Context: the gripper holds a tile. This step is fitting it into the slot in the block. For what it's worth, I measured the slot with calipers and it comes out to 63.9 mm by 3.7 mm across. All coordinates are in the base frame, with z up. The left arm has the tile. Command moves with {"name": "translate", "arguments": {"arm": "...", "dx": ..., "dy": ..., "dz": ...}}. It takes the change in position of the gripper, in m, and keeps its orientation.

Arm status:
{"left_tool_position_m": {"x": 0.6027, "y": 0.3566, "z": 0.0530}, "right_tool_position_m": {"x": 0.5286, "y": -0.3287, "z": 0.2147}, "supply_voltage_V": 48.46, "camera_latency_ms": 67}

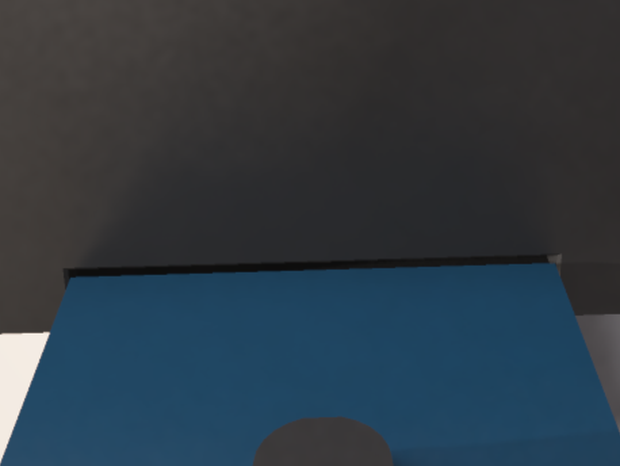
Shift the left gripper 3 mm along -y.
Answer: {"name": "translate", "arguments": {"arm": "left", "dx": 0.0000, "dy": -0.0030, "dz": 0.0000}}
